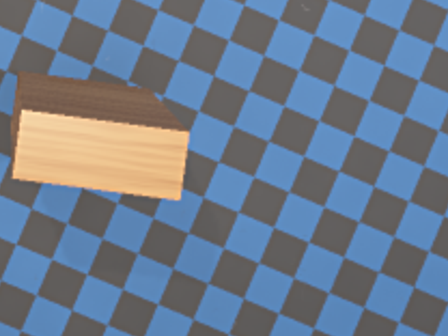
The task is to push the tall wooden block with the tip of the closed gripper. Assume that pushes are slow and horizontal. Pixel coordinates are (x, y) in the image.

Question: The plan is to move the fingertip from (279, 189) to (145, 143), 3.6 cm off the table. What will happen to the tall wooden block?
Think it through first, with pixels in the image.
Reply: In the image, it goes mostly left.
The center of mass is at (89, 127).
The push's line passes through the center of mass.
Pushing left, through the center of mass, slides it with almost no turn.
Answer: It slides along with almost no turn.
